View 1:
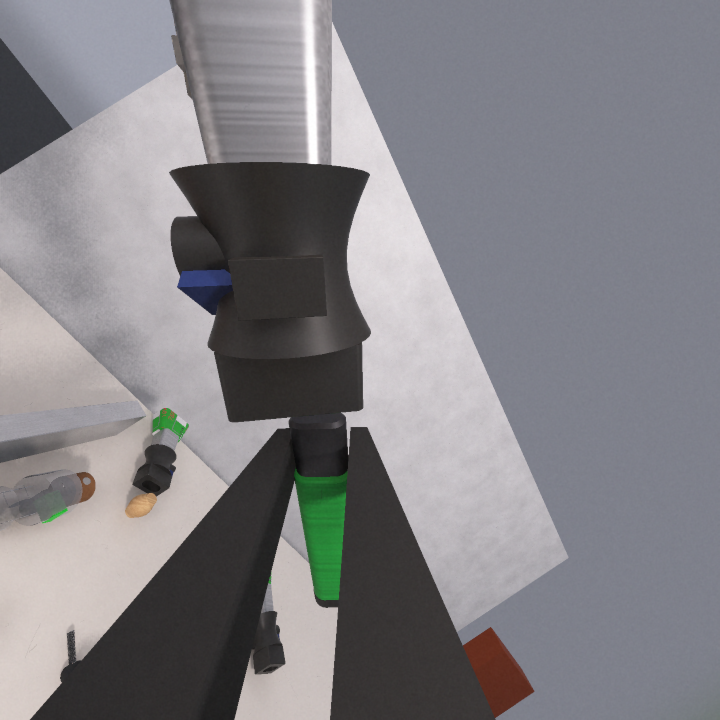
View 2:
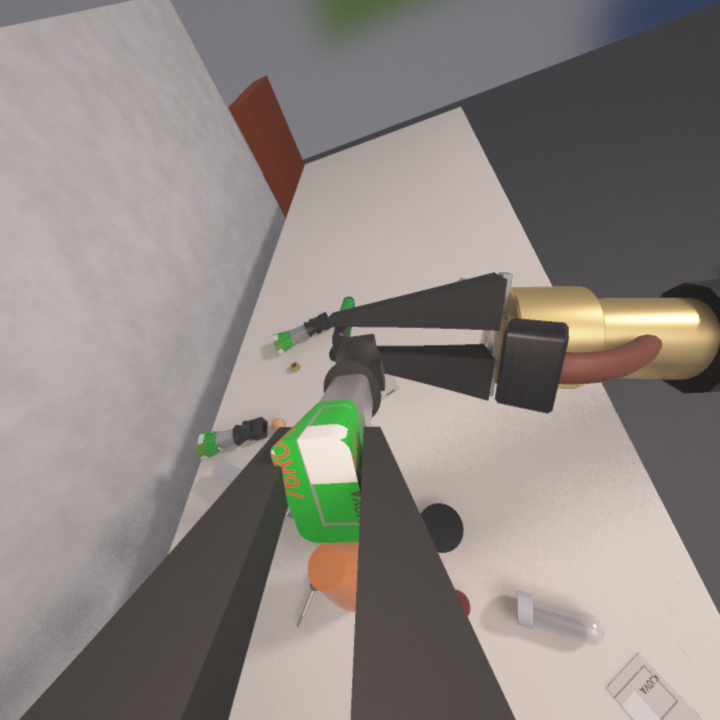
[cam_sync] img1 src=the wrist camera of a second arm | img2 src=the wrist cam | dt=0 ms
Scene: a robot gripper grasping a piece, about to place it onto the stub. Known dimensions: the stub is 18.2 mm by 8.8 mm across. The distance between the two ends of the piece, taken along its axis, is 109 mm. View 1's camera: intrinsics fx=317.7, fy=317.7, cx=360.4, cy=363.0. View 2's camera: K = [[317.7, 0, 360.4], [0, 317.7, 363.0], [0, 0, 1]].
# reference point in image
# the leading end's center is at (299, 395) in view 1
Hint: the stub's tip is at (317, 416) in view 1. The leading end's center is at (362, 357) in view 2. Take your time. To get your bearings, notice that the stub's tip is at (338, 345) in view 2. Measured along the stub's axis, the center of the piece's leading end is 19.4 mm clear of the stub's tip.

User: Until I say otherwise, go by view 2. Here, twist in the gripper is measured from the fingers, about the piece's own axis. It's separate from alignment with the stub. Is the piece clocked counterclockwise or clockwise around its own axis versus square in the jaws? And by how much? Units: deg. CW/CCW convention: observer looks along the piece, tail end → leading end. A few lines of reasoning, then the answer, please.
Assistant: Across its leading end, its midline runs from (347, 359) to (378, 355)
Square in the fingers, that would run from (347, 356) to (378, 357)
So it's rolled about 9° counterclockwise
Answer: 9 deg counterclockwise

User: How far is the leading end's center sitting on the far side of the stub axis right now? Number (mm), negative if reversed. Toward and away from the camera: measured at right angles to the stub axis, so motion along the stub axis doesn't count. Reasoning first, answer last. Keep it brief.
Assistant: View 2: leading end at (362, 357), stub at (338, 345)
View 1: leading end at (299, 395), stub at (317, 416)
Let g be the gap along the axis, d the offset away from view 2's camera, and s the offset to the right in view 2
s ≈ 16.6 mm
In view 2 it looks 2.9 mm out along the axis: 0.37 g + 0.92 d - 0.1 s = 2.9
In view 1 it looks 5.5 mm out along the axis: 0.8 g + 0.23 d - 0.56 s = 5.5
Solving: g = 19.3 mm, d = -2.8 mm
Answer: -2.8

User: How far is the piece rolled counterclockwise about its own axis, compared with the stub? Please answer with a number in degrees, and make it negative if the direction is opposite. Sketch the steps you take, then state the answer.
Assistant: Across its leading end, its midline runs from (347, 359) to (378, 355)
Matched to the stub, that would run from (347, 356) to (378, 357)
So it's rolled about 9° counterclockwise
Answer: 9

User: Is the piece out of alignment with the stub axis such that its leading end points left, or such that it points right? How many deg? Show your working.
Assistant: Leading end at (362, 357)
50 mm back along its center line: (350, 398)
If it were straight, that would be at (360, 398)
The difference has a component of 9.3 px left
At about 2.11 px/mm, that's 9.3 / 2.11 = 4.4 mm
Its tail end leans asin(4.4 / 50) = 5° that way, so its leading end points right
Answer: 5 deg right
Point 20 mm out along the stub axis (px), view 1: (310, 360)
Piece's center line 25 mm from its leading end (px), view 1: (287, 290)
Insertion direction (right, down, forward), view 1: [0.03, 0.88, 0.47]
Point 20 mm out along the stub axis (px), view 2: (335, 357)
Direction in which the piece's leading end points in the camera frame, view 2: [0.12, -0.41, 0.91]
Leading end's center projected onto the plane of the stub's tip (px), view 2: (363, 345)
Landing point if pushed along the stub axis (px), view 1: (307, 455)

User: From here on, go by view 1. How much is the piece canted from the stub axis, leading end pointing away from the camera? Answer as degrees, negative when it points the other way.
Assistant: -5

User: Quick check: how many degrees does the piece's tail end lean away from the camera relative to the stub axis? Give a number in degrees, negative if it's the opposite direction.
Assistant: 5
